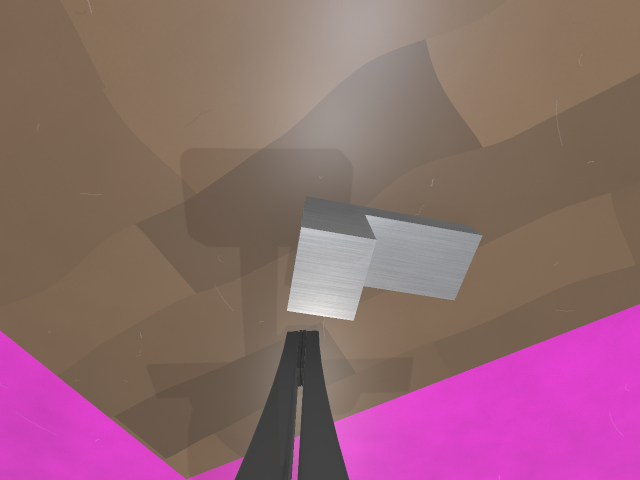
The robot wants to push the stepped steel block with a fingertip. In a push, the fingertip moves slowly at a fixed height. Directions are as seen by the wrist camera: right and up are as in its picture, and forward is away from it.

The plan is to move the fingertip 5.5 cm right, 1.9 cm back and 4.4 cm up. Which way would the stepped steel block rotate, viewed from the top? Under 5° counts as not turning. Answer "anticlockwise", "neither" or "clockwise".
anticlockwise

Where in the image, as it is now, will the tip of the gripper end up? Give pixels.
(434, 245)

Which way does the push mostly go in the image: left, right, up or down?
right

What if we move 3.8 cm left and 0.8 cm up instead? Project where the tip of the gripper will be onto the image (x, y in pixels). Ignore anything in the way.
(222, 320)
